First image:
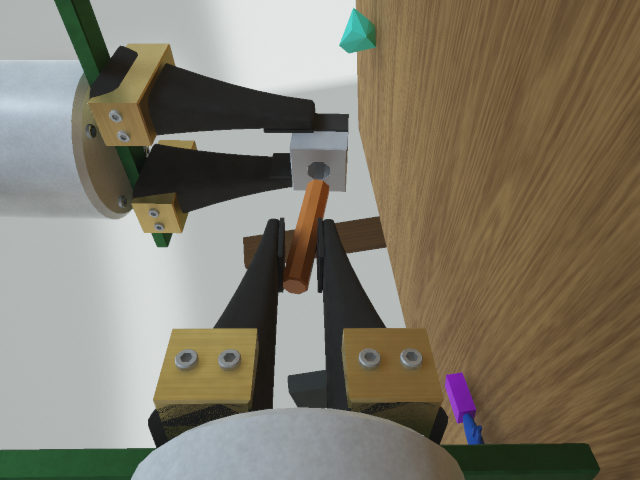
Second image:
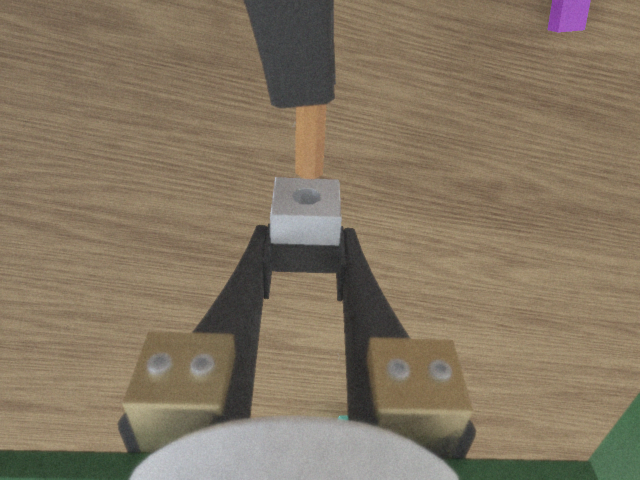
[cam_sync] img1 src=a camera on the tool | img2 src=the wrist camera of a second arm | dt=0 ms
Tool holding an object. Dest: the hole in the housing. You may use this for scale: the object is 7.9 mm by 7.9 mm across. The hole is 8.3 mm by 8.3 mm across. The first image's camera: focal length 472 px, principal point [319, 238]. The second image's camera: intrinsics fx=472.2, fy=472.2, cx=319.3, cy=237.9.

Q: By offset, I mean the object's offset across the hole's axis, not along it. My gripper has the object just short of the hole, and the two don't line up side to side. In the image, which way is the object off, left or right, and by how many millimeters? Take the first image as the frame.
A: Right, 0.6 mm

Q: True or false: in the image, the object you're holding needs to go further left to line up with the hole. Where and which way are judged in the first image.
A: True

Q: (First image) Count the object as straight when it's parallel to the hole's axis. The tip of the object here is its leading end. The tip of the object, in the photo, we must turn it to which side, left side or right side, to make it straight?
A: left

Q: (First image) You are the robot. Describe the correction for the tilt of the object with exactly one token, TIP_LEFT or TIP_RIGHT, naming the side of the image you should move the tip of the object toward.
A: TIP_LEFT
